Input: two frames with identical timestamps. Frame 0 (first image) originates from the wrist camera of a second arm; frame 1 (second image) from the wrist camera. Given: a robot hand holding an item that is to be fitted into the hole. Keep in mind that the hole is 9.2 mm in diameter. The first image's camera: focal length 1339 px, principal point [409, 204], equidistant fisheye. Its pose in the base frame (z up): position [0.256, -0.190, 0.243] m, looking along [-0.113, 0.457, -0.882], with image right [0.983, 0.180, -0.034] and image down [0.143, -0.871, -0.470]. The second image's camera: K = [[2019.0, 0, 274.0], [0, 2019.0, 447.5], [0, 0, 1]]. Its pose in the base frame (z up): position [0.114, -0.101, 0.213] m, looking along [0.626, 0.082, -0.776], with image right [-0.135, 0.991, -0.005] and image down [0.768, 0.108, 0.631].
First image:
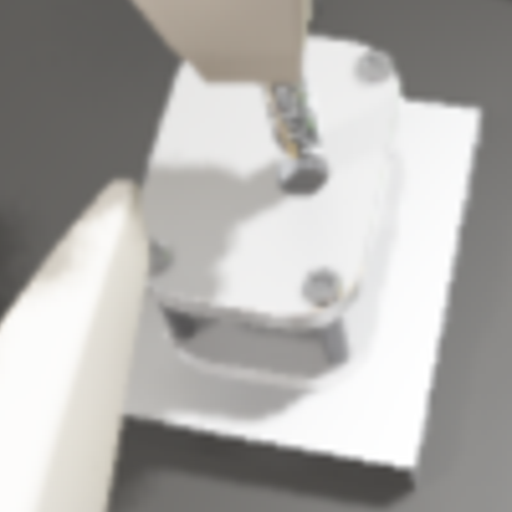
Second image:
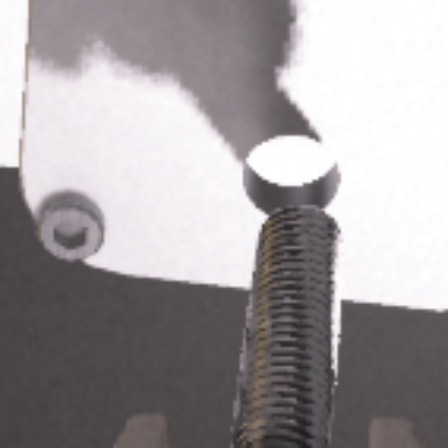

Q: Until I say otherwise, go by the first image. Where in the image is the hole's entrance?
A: [302, 173]
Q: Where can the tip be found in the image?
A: [299, 139]
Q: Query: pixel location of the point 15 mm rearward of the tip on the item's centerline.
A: [288, 93]
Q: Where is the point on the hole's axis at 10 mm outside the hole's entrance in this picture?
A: [296, 142]
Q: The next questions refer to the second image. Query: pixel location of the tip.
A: [301, 239]
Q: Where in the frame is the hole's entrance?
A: [291, 178]
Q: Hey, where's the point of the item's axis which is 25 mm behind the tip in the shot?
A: [284, 410]
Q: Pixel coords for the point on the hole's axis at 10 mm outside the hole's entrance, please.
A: [291, 237]
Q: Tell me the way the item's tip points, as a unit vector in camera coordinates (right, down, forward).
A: [0.07, -0.63, 0.77]
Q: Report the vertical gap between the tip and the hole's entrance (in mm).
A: 9.7 mm
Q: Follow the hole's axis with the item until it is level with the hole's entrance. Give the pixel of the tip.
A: [300, 182]
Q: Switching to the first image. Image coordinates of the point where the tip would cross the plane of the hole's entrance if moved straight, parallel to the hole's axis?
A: [305, 168]
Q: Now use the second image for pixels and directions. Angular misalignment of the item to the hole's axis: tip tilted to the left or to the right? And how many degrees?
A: Right, 4°
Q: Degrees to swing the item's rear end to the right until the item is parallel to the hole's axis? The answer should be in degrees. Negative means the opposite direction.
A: 4
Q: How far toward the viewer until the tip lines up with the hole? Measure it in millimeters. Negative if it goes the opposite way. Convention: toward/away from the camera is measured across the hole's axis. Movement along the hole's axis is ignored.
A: 0.4
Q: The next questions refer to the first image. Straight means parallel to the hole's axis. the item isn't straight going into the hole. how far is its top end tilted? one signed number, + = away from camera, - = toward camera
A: -3°
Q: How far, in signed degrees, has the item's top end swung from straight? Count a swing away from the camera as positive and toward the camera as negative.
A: -3°
